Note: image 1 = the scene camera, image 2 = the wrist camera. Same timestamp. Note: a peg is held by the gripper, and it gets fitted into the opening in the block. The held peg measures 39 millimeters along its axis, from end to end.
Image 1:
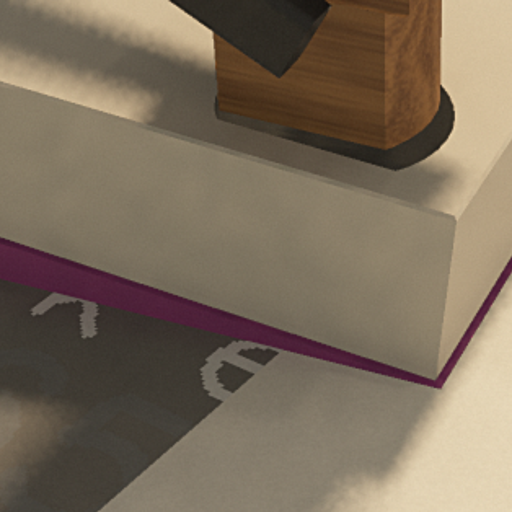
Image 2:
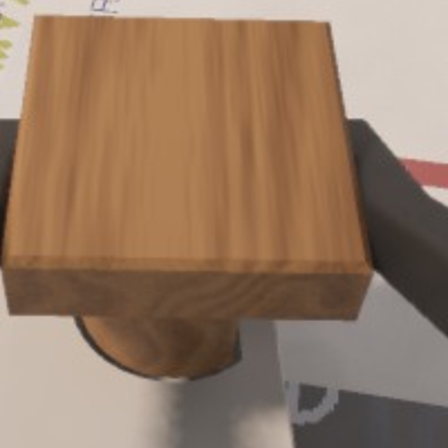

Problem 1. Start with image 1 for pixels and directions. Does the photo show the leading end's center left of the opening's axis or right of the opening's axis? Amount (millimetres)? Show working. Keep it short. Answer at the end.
Leading end at (328, 97), opening at (334, 108)
Gap along the axis ≈ 1.4 mm
Pushed straight in, it lands at (328, 106)
Its miss has a component of 6.3 px left
Scale that way ≈ 7.5 px/mm
Offset = 6.3 / 7.5 = 0.8 mm
So: left, 0.8 mm
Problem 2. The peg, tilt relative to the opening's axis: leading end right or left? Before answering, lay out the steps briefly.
Leading end at (328, 97)
10 mm back along its center line: (326, 31)
If it were straight, that would be at (333, 31)
The difference has a component of 6.6 px left
At about 7.74 px/mm, that's 6.6 / 7.74 = 0.9 mm
Its tail end leans asin(0.9 / 10) = 5° that way, so its leading end points right
So: right
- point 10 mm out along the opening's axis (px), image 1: (339, 42)
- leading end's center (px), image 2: (173, 290)
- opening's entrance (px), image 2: (172, 290)
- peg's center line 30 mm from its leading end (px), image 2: (181, 169)
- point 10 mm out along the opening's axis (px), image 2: (173, 250)
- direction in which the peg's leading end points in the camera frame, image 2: [-0.03, 0.66, 0.75]
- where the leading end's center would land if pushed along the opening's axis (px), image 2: (173, 295)
